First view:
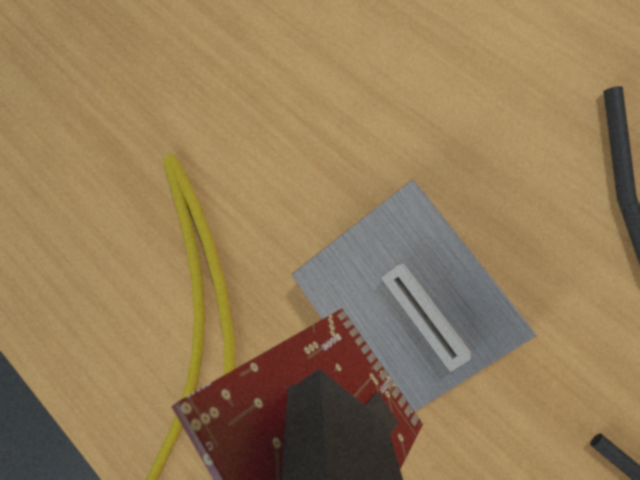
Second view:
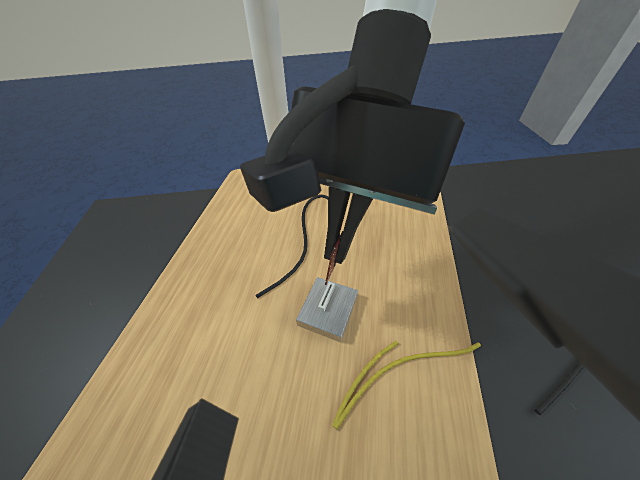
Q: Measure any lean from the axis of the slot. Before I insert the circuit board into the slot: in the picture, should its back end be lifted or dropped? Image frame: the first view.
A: Lifted
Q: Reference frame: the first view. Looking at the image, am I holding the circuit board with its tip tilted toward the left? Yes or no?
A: No
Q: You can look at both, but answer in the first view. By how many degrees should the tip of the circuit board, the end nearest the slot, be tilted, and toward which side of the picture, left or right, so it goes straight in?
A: 7° to the left
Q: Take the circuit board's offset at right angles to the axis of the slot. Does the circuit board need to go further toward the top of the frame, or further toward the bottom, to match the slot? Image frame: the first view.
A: Further toward the top
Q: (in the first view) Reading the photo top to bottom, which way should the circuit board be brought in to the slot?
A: Toward the top
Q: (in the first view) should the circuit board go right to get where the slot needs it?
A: yes
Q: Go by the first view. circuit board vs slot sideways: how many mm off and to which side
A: 5 mm, left
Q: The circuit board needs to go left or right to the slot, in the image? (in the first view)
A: Right
